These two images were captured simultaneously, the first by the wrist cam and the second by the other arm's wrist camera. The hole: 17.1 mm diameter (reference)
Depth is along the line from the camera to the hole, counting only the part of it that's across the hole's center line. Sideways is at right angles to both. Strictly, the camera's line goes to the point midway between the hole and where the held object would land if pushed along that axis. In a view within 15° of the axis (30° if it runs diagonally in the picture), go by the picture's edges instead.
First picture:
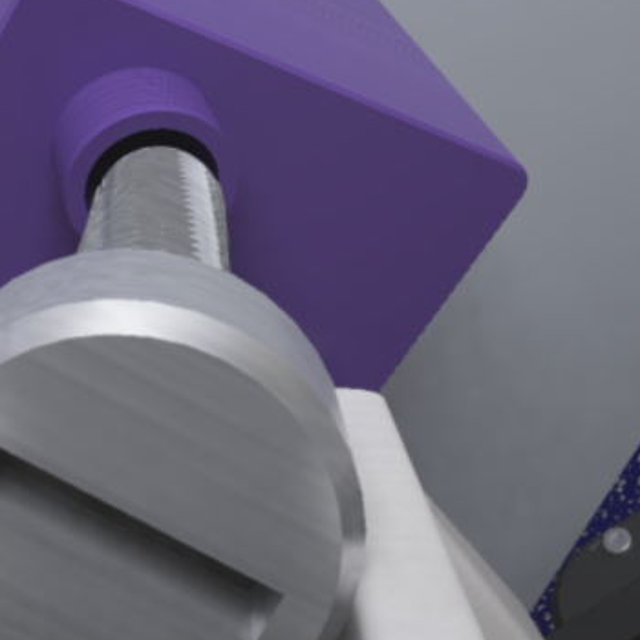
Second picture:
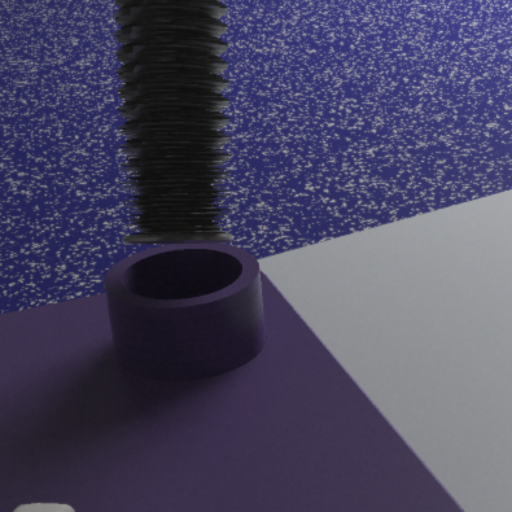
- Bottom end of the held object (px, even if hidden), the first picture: (159, 207)
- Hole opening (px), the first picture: (152, 188)
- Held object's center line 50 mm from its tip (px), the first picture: (142, 349)
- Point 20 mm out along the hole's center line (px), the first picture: (190, 282)
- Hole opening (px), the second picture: (182, 273)
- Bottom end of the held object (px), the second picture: (178, 243)
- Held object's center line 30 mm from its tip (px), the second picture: (171, 27)
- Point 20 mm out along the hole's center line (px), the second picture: (165, 138)
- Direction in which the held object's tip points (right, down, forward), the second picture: [0.02, 1.00, 0.06]
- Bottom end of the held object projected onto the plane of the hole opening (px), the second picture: (182, 272)
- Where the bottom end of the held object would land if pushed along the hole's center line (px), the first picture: (151, 188)
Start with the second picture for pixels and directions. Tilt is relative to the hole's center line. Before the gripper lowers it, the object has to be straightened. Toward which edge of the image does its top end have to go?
Left
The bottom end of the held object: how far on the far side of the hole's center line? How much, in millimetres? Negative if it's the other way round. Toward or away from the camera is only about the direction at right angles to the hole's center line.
0.1
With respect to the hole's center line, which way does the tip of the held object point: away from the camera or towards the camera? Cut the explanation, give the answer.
Towards
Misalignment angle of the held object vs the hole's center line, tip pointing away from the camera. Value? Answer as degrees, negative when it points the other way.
-23
